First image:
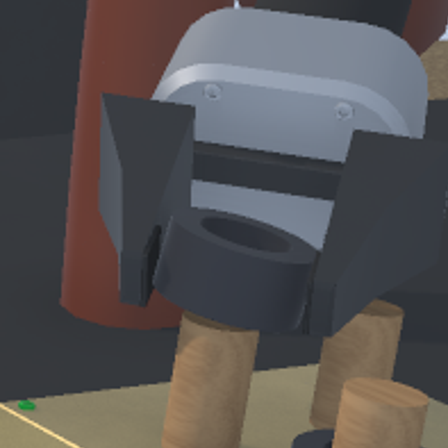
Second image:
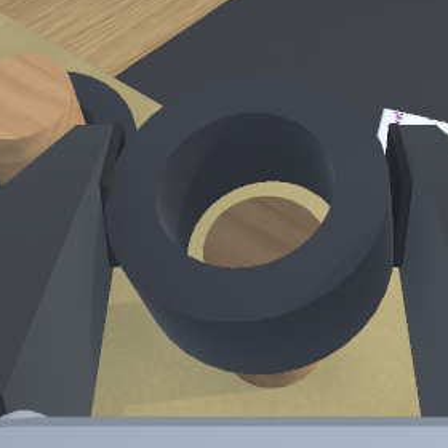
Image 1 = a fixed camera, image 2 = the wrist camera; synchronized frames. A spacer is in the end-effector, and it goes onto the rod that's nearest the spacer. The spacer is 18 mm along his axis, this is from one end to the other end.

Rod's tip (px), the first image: [221, 319]
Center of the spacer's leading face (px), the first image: [225, 302]
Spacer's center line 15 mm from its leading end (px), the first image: [242, 244]
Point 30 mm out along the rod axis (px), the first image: [241, 199]
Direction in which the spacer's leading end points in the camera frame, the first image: [-0.26, 0.94, 0.23]
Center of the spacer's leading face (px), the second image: [265, 249]
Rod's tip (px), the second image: [266, 250]
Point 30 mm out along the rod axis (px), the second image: [258, 134]
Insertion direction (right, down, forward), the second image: [0.04, 0.60, 0.80]
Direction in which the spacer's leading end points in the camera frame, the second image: [0.16, 0.60, 0.79]
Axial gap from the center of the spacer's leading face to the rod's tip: 0.0039 m
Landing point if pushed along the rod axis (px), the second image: [266, 261]
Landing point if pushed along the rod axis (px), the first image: [222, 318]
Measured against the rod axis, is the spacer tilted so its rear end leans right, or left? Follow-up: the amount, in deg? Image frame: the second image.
Left, 7 degrees
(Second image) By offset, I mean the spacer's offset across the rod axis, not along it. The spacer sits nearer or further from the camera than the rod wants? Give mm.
Nearer, 1.9 mm.
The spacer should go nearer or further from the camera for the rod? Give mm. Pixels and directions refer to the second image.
Further, 1.9 mm.
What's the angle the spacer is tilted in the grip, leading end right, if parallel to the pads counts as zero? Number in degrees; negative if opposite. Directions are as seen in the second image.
9
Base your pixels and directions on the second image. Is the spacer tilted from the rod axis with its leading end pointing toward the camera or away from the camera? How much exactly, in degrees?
Toward, 1 degree
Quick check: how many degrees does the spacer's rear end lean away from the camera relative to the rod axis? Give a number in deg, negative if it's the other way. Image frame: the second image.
1
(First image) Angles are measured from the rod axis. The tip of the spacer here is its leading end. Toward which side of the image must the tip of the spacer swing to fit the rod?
Right
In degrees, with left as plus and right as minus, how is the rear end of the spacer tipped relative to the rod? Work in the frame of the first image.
-7°
